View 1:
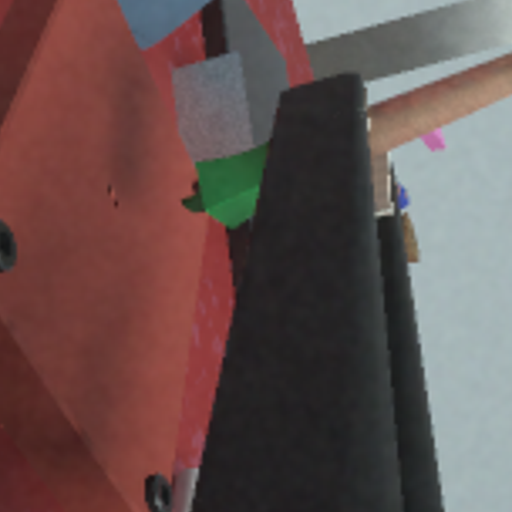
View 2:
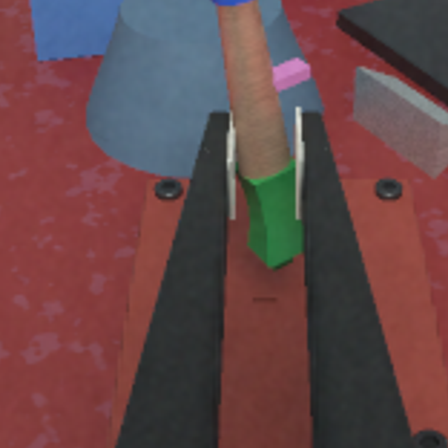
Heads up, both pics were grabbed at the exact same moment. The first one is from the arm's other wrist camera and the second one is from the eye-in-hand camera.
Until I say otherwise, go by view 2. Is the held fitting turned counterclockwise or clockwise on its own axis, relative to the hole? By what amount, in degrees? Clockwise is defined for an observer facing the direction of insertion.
Hard to tell from this view: probably between 1° clockwise and 45° counterclockwise. A closer look or another angle would help.
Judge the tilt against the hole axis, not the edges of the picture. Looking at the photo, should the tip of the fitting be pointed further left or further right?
It should be pointed further left.
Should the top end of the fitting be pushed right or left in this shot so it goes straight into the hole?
Right.
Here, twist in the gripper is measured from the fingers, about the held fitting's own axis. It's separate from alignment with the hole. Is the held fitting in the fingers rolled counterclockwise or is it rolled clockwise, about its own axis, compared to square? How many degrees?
Unclear from this view: somewhere between 8° counterclockwise and 54° counterclockwise. A closer look or another angle would help.
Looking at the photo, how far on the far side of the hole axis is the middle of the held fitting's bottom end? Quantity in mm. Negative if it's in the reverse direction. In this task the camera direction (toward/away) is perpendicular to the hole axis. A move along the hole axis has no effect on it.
-3
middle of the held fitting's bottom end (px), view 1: (187,207)
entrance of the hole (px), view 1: (112,195)
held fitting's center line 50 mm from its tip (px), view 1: (500,77)
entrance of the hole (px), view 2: (265,299)
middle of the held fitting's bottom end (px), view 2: (282,265)
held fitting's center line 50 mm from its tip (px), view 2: (239,17)
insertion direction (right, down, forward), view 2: [0.00, 0.85, 0.53]
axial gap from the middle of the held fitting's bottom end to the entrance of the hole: 11 mm
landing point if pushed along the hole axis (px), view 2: (282,311)
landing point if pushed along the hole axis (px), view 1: (117,224)
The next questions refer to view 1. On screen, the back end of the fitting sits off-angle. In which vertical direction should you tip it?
Down
